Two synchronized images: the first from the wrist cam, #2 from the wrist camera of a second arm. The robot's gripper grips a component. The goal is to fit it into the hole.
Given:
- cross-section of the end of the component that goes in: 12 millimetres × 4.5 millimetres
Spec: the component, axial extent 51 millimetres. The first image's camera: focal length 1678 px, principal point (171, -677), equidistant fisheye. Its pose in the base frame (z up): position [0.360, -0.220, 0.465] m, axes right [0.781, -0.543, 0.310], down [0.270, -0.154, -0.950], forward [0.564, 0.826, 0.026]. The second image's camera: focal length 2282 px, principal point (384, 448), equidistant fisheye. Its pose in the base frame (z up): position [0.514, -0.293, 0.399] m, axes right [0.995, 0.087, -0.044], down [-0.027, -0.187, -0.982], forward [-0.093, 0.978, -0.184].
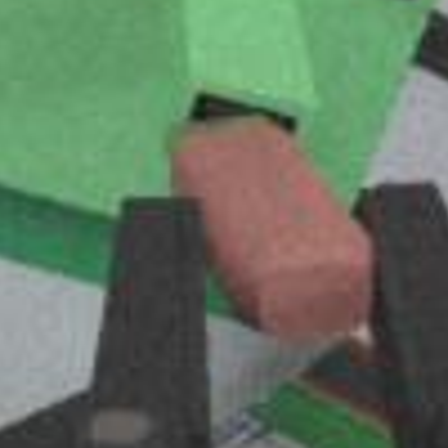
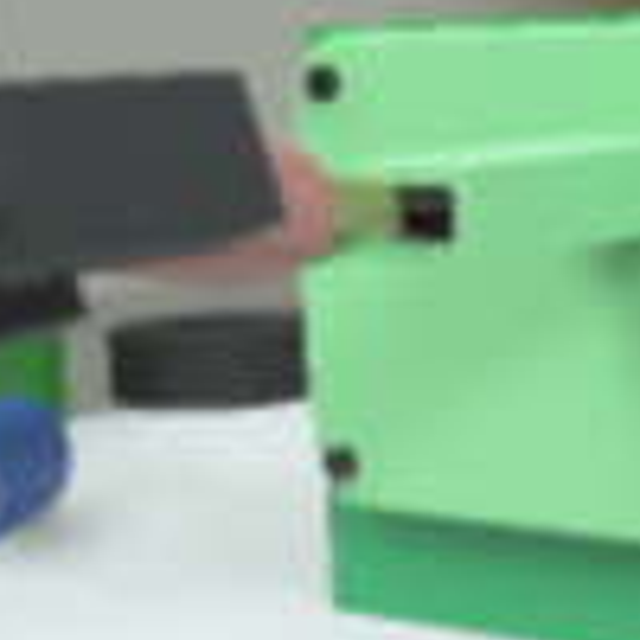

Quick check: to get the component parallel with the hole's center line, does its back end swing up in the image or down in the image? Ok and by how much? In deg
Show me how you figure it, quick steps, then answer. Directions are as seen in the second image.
Tip at (347, 229)
10 mm back along its center line: (282, 219)
If it were straight, that would be at (273, 240)
The difference has a component of 19.0 px up in the image
At about 11.43 px/mm, that's 19.0 / 11.43 = 1.7 mm
Its back end leans asin(1.7 / 10) = 10° that way, so its tip points down in the image
Final answer: 10 degrees down
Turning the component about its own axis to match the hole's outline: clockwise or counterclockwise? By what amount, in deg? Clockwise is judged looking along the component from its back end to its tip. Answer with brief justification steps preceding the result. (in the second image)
Across its tip, its midline runs from (341, 205) to (352, 252)
Matched to the hole, that would run from (348, 204) to (345, 253)
So it's rolled about 20° counterclockwise
Final answer: 20 degrees clockwise
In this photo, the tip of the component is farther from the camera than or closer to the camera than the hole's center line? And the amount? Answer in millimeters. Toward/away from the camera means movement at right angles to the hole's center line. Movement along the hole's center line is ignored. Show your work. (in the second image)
The second image: tip at (347, 229), hole at (399, 213)
The first image: tip at (213, 136), hole at (242, 122)
Let g be the gap along the axis, d the offset away from the second image's camera, and s the offset downward in the second image
s ≈ 0.7 mm
In the second image it looks 4.9 mm out along the axis: 0.63 g + 0.77 d = 4.9
In the first image it looks -3.5 mm across the axis (right is positive): -0.96 d - 0.29 s = -3.5
Solving: g = 3.6 mm, d = 3.4 mm
Final answer: 3.4 mm farther
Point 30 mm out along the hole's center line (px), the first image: (255, 243)
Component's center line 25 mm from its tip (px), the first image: (256, 206)
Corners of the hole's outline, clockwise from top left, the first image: (199, 91), (298, 118), (284, 153), (185, 126)
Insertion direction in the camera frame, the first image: [-0.01, 0.03, 1.00]
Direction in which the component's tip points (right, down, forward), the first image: [-0.16, 0.17, 0.97]
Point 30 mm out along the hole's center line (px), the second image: (167, 247)
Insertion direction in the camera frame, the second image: [0.63, -0.17, 0.75]
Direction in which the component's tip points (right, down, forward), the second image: [0.55, 0.00, 0.83]
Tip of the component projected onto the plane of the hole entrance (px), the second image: (371, 225)
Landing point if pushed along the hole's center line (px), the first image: (212, 123)
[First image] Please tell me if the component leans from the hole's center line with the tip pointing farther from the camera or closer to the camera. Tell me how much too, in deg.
7 degrees farther
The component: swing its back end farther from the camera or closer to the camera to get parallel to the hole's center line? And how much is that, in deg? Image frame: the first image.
7 degrees farther
